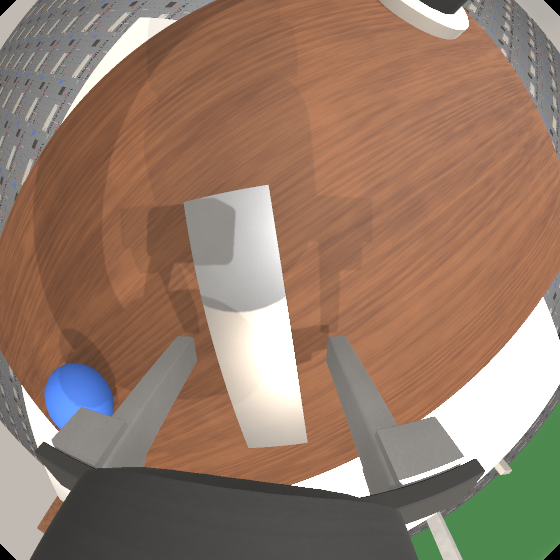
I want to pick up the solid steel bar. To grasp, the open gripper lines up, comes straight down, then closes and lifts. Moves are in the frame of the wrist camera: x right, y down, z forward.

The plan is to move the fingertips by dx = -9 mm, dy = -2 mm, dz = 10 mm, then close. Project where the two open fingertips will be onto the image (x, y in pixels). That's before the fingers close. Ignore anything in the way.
(187, 340) and (307, 341)

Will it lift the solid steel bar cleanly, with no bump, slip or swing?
Yes

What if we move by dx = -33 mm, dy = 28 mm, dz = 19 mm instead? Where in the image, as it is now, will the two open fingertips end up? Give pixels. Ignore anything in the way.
(164, 375) and (266, 382)

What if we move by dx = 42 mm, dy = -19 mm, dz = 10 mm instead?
(271, 314) and (390, 310)

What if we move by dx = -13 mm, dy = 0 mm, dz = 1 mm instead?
(175, 346) and (301, 348)
